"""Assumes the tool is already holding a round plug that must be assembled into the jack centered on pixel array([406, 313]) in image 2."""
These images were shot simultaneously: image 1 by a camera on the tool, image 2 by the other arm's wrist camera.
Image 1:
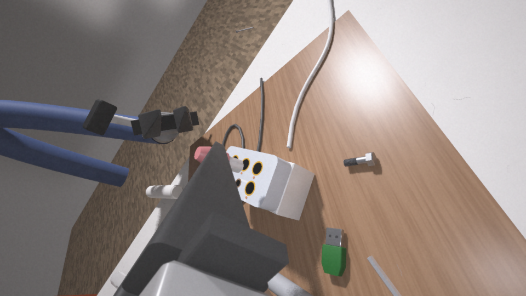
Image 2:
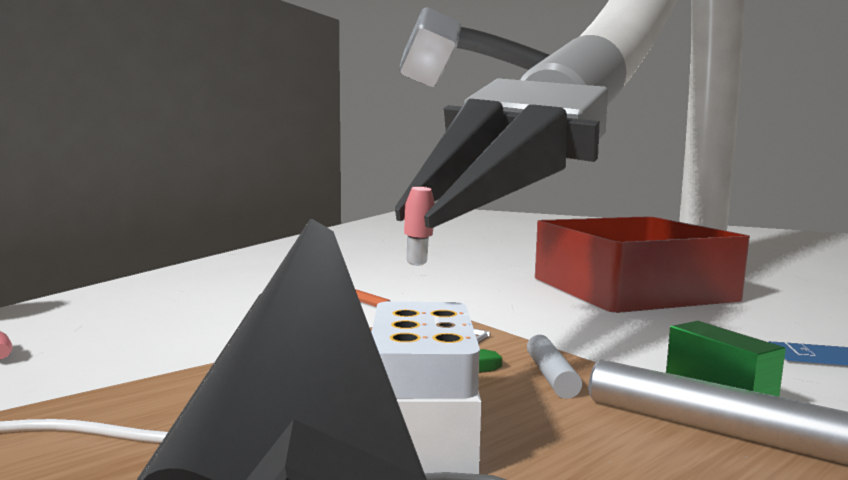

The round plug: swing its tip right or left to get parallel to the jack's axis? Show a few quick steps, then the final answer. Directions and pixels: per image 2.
Tip at (416, 263)
30 mm back along its center line: (420, 197)
If it were straight, that would be at (417, 196)
The difference has a component of 3.7 px right
At about 2.28 px/mm, that's 3.7 / 2.28 = 1.6 mm
Its rear end leans asin(1.6 / 30) = 3° that way, so its tip points left
Answer: Right
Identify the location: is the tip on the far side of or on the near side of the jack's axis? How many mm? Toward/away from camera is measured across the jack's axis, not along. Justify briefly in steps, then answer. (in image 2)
Image 2: tip at (416, 263), jack at (406, 313)
Image 1: tip at (240, 167), jack at (257, 168)
Let g be the gap along the axis, d the offset away from image 2's camera, and s the offset to the right in image 2
s ≈ 4.3 mm
In image 2 it looks 22.2 mm out along the axis: 0.96 g + 0.28 d = 22.2
In image 1 it looks 11.3 mm out along the axis: 0.76 g - 0.65 d - 0.05 s = 11.3
Solving: g = 21.1 mm, d = 7.0 mm
Answer: Far side, 7.0 mm
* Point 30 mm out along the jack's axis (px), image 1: (228, 155)
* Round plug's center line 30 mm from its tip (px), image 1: (203, 154)
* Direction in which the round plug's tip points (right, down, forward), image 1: [0.76, 0.31, 0.57]
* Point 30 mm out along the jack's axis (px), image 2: (406, 246)
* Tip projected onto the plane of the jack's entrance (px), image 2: (415, 309)
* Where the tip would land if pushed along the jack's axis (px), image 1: (260, 175)
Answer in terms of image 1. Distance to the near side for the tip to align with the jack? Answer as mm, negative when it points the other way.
-7.1
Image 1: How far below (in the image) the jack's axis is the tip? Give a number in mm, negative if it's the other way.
3.9
